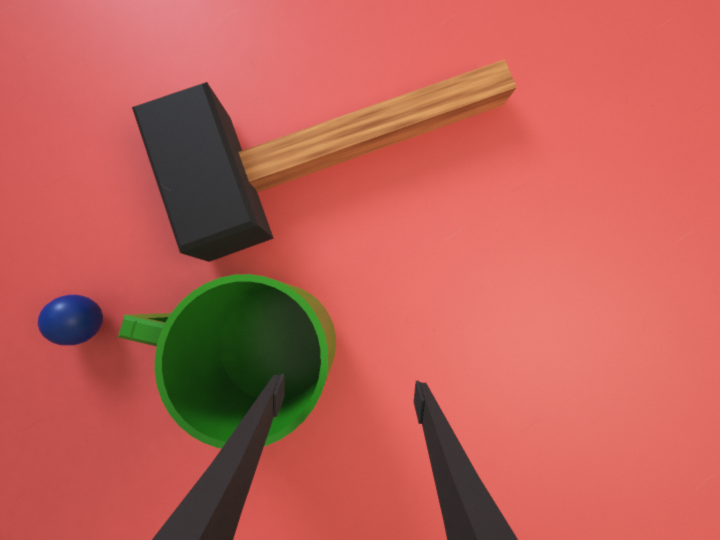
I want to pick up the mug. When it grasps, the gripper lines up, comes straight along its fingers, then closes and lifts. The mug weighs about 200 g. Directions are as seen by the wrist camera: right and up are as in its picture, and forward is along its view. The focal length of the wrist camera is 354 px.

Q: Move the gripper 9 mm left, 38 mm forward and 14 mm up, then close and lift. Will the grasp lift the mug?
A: Yes.
